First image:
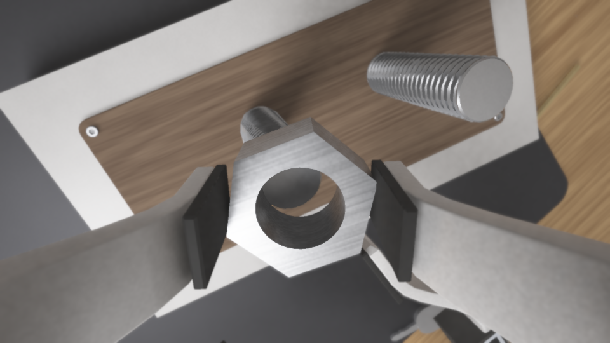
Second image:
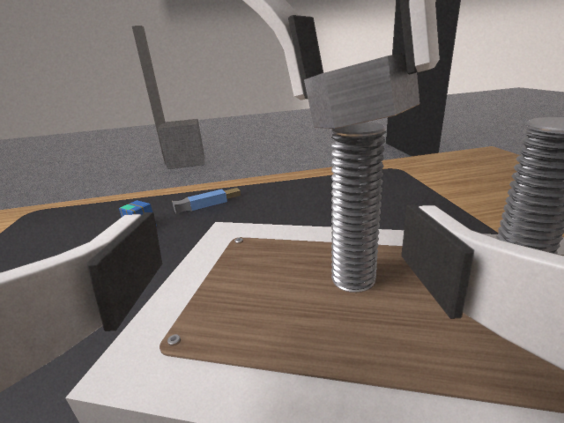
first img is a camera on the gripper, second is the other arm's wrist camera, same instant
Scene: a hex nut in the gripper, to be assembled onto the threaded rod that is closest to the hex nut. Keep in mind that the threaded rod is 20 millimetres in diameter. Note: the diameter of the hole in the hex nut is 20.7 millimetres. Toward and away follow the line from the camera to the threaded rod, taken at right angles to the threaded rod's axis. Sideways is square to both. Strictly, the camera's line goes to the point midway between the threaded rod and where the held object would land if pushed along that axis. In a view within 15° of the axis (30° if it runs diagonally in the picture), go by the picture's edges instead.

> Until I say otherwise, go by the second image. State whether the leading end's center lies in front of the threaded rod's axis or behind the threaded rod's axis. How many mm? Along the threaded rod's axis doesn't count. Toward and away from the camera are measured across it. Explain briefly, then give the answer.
The second image: leading end at (364, 116), threaded rod at (358, 126)
The first image: leading end at (299, 182), threaded rod at (289, 179)
Let g be the gap along the axis, d the offset away from the second image's camera, and s the offset to the right in the second image
s ≈ 2.0 mm
In the second image it looks 3.4 mm out along the axis: 0.98 g + 0.21 d = 3.4
In the first image it looks 2.1 mm out along the axis: 0.4 g - 0.92 d + 0.06 s = 2.1
Solving: g = 3.6 mm, d = -0.6 mm
So: 0.6 mm in front
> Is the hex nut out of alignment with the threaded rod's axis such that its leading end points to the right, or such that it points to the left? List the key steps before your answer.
Leading end at (364, 116)
10 mm back along its center line: (359, 87)
If it were straight, that would be at (365, 86)
The difference has a component of 5.7 px to the left
At about 2.99 px/mm, that's 5.7 / 2.99 = 1.9 mm
Its tail end leans asin(1.9 / 10) = 11° that way, so its leading end points to the right
So: right
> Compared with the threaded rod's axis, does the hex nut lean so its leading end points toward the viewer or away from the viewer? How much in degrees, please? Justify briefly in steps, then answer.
If it were straight, the hex nut would be seen about 80° from end-on
It's seen about 84° from end-on
Its tail end leans 84 - 80 = 4° away from the viewer, so its leading end points toward the viewer
So: 4 degrees toward
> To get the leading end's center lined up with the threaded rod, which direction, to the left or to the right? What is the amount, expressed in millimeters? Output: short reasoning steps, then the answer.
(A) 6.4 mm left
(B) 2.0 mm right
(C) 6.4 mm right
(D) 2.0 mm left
Leading end at (364, 116), threaded rod at (358, 126)
Gap along the axis ≈ 3.6 mm
Pushed straight on, it lands at (364, 127)
Its miss has a component of 5.7 px to the right
Scale that way ≈ 2.83 px/mm
Offset = 5.7 / 2.83 = 2.0 mm
So: D
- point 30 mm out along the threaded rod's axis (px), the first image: (317, 230)
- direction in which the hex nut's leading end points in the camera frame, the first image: [-0.03, -0.34, 0.94]
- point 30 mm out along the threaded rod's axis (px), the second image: (361, 32)
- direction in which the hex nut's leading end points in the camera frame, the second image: [0.23, 0.91, 0.34]
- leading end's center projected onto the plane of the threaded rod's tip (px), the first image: (296, 178)
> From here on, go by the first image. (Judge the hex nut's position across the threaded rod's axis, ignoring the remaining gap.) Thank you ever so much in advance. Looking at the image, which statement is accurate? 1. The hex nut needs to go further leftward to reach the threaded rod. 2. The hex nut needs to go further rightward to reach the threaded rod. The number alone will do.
1
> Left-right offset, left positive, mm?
-2.0 mm
